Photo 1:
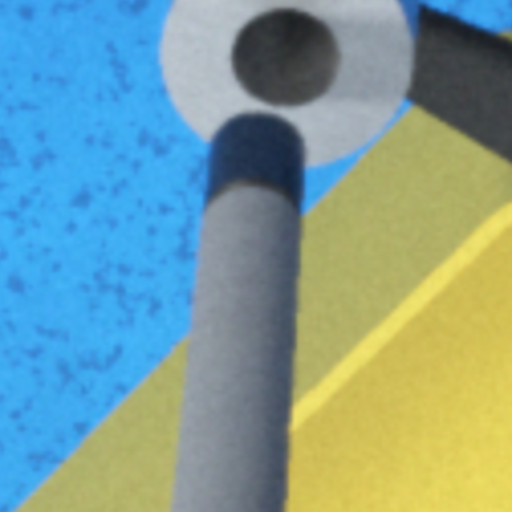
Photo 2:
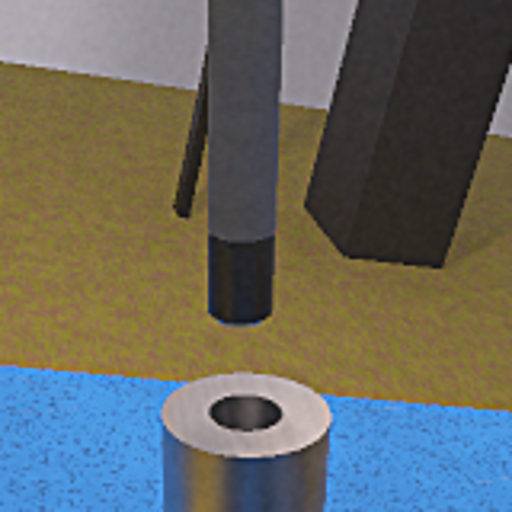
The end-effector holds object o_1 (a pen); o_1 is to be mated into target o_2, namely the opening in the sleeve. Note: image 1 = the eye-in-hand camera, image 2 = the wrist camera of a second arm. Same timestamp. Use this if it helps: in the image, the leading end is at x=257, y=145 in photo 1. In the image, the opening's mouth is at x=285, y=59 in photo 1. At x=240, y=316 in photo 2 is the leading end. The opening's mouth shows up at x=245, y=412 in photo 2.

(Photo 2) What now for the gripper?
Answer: Tilt the pen's tail end 3.5° farther from the camera, pivoting on its leading end. Shift the pen 0.8 mm right and 0.6 mm closer to the camera. Then push it straight in.
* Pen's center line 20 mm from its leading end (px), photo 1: x=244, y=311
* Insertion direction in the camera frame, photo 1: [0.17, -0.71, 0.69]
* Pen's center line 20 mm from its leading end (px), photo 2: x=243, y=141
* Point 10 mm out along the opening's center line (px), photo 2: x=247, y=333
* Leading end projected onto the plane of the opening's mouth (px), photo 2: x=238, y=409
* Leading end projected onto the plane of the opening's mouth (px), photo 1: x=272, y=64
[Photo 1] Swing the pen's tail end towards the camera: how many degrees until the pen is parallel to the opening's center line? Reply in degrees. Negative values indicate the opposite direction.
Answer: 1.2
